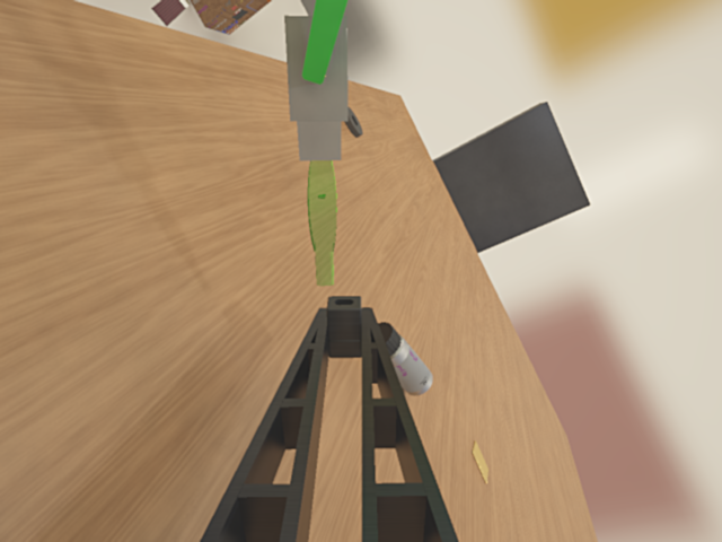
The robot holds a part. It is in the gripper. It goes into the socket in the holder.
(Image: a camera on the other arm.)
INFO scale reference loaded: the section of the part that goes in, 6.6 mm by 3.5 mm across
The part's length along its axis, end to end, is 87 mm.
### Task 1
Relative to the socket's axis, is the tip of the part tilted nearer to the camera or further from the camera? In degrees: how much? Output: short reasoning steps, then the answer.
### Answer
If it were straight, the part would be seen about 61° from end-on
It's seen about 69° from end-on
Its tail end leans 69 - 61 = 8° further from the camera, so its tip points nearer to the camera
So: nearer, 8°

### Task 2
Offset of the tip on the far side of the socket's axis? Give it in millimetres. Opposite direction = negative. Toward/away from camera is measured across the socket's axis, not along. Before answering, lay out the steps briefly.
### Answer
Tip at [325, 284], socket at [344, 302]
Gap along the axis ≈ 10.1 mm
Pushed straight in, it lands at [326, 307]
Its miss has a component of 4.3 px nearer to the camera
Scale that way ≈ 1.35 px/mm
Offset = 4.3 / 1.35 = 3.2 mm
So: -3.2

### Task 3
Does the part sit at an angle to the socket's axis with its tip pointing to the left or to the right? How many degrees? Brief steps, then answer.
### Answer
Tip at [325, 284]
50 mm back along its center line: [320, 144]
If it were straight, that would be at [317, 146]
The difference has a component of 3.0 px to the right
At about 3.07 px/mm, that's 3.0 / 3.07 = 1.0 mm
Its tail end leans asin(1.0 / 50) = 1° that way, so its tip points to the left
So: left, 1°

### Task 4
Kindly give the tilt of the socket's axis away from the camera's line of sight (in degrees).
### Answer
59°

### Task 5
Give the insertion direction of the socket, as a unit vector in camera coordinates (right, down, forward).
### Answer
[0.01, 0.89, 0.45]

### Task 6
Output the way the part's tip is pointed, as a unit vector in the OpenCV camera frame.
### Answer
[0.00, 0.94, 0.34]
